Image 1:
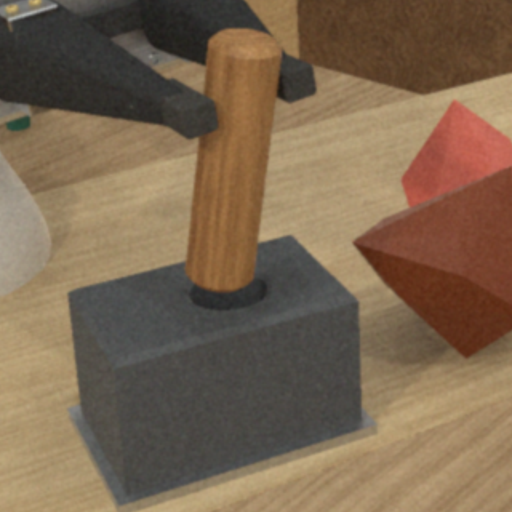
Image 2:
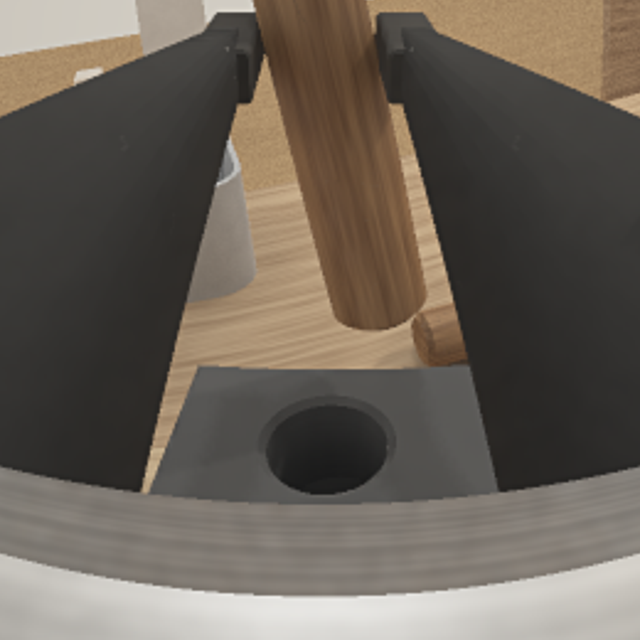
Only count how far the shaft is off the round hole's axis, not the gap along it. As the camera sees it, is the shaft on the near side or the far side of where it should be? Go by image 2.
the far side

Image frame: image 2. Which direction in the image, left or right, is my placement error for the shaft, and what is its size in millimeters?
Right, 14.1 mm

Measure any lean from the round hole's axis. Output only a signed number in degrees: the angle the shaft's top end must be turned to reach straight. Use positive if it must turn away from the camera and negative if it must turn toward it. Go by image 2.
-5

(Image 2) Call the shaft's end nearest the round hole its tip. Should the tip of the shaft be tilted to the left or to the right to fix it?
The tip should be tilted to the left.

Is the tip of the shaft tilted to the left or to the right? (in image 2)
The tip is tilted to the right.
